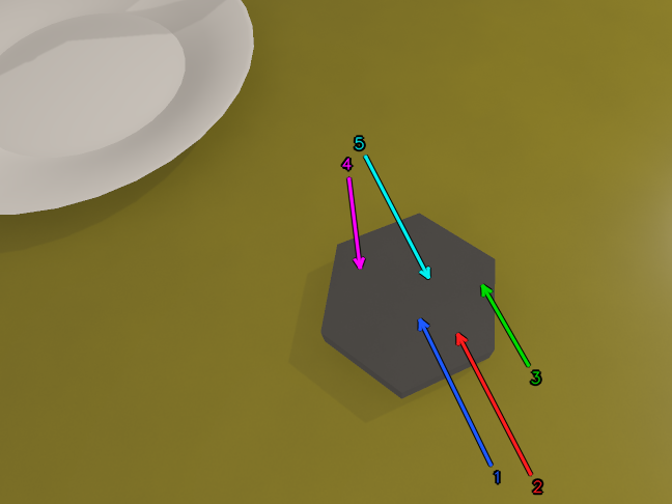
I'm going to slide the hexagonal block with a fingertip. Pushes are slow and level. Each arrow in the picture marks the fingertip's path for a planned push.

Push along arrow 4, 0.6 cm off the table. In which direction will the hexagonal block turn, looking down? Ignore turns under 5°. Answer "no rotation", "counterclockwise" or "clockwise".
counterclockwise
